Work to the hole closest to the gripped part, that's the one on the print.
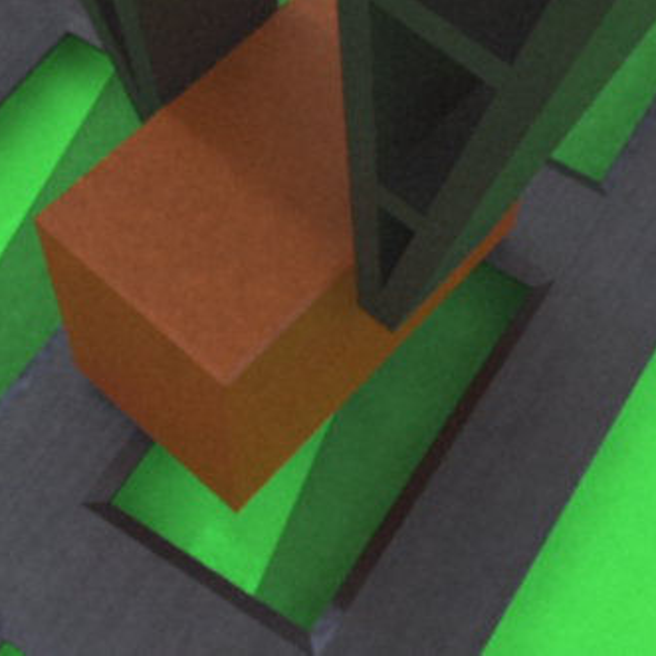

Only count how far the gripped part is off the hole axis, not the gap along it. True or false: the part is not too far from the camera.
False

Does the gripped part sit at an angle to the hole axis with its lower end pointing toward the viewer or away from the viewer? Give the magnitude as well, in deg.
away, 1 degree

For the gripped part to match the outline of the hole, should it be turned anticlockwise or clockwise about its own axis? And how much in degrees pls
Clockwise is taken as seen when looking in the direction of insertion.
anticlockwise, 9 degrees

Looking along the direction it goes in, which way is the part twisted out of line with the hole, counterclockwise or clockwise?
It's twisted 9° clockwise out of line.

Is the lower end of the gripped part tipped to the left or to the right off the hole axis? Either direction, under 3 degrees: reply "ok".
ok

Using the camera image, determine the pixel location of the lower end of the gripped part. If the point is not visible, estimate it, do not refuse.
(300,297)

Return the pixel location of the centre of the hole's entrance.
(330,385)

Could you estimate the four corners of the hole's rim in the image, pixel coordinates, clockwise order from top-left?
(347,180), (532,282), (309,630), (107,497)

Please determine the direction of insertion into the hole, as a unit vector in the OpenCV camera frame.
[-0.02, 0.56, 0.83]

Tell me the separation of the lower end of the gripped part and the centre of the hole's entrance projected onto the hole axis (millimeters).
1.6 mm

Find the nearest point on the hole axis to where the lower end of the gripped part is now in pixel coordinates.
(330,378)

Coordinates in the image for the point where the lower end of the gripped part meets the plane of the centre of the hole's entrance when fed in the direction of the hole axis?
(300,304)
